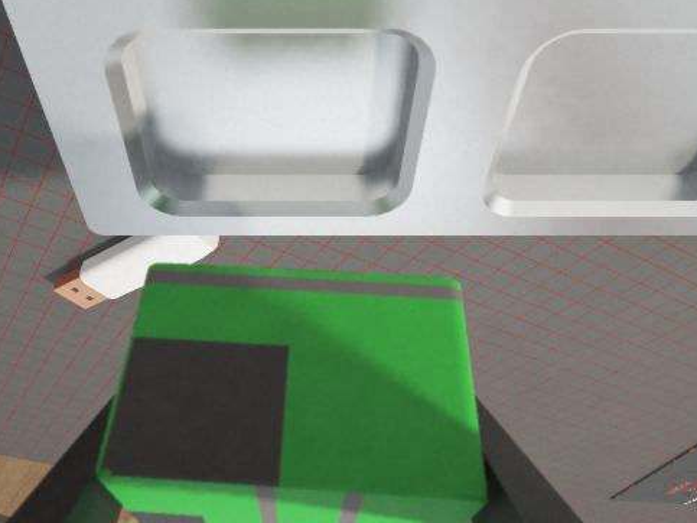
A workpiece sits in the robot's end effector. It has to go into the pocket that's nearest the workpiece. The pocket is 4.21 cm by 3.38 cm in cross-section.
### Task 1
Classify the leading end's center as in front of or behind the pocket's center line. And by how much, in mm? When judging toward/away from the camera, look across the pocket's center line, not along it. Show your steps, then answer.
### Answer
Leading end at [301, 323], pocket at [272, 136]
Gap along the axis ≈ 29.1 mm
Pushed straight in, it lands at [300, 162]
Its miss has a component of 25.9 px away from the viewer
Scale that way ≈ 4.67 px/mm
Offset = 25.9 / 4.67 = 5.5 mm
Answer: Behind, 5.5 mm

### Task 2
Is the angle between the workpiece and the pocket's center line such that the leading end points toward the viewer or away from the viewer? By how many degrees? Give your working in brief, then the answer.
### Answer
Leading end at [301, 323]
20 mm back along its center line: [290, 498]
If it were straight, that would be at [303, 495]
The difference has a component of 4.4 px away from the viewer
At about 3.11 px/mm, that's 4.4 / 3.11 = 1.4 mm
Its tail end leans asin(1.4 / 20) = 4° that way, so its leading end points toward the viewer
Answer: Toward, 4°

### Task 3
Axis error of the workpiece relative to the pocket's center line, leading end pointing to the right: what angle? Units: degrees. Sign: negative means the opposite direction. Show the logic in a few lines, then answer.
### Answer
Leading end at [301, 323]
20 mm back along its center line: [290, 498]
If it were straight, that would be at [303, 495]
The difference has a component of 12.1 px to the left
At about 9.59 px/mm, that's 12.1 / 9.59 = 1.3 mm
Its tail end leans asin(1.3 / 20) = 4° that way, so its leading end points to the right
Answer: +4

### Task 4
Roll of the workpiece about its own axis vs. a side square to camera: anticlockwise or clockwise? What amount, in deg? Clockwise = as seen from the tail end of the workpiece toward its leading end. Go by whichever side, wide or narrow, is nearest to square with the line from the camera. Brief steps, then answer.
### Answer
Across its leading end, its midline runs from [165, 315] to [440, 331]
Square to the camera, that would run from [164, 314] to [440, 333]
So it's rolled about 1° anticlockwise
Answer: Anticlockwise, 1°

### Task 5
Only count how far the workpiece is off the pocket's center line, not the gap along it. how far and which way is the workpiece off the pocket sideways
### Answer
4.4 mm right

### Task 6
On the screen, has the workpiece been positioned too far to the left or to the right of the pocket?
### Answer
It has been positioned too far to the right.

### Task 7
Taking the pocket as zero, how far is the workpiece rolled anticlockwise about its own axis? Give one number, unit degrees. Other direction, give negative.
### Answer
0
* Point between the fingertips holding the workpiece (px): [294, 404]
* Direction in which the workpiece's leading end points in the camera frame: [0.06, -0.76, 0.65]
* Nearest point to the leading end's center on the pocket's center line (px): [266, 299]
